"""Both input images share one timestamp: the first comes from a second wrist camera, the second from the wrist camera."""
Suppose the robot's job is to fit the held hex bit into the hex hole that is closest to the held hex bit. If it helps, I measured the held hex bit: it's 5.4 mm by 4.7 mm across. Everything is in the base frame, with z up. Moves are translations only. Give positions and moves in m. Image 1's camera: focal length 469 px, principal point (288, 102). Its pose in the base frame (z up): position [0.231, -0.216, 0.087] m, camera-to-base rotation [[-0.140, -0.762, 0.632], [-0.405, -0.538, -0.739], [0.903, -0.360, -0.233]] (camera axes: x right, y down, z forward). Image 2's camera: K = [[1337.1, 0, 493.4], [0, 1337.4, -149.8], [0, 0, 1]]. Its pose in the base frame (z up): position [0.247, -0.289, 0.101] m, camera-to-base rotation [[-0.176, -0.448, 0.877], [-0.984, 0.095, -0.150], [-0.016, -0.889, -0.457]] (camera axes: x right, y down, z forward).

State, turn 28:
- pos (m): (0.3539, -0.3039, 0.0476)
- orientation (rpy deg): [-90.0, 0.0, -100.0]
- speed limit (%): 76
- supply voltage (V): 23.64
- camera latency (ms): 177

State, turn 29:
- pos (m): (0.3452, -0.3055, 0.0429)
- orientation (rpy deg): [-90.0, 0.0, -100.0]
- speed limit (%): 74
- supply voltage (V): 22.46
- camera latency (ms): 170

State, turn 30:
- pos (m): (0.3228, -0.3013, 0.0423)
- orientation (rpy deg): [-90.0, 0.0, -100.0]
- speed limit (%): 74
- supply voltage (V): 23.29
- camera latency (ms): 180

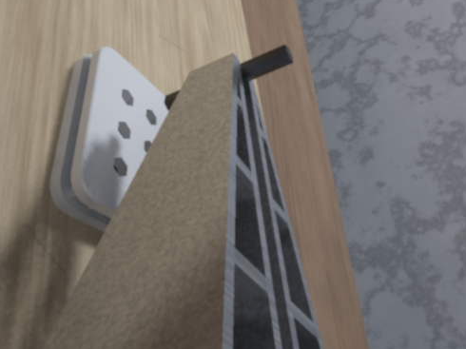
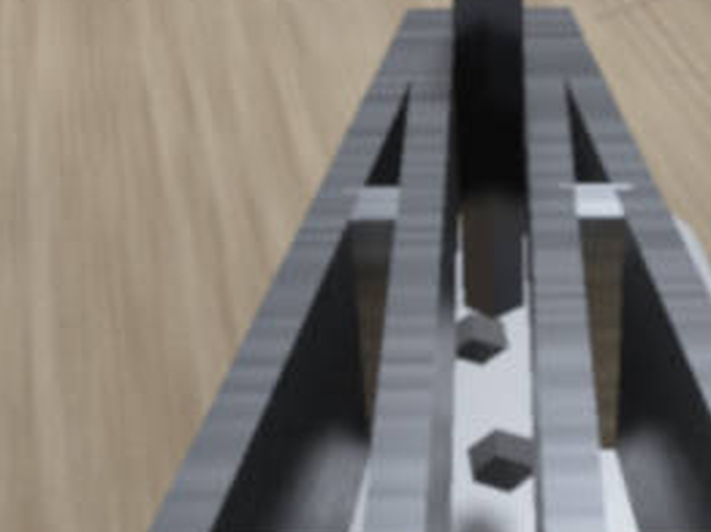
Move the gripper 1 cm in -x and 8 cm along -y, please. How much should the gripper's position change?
(-0.0100, -0.0800, 0.0000)
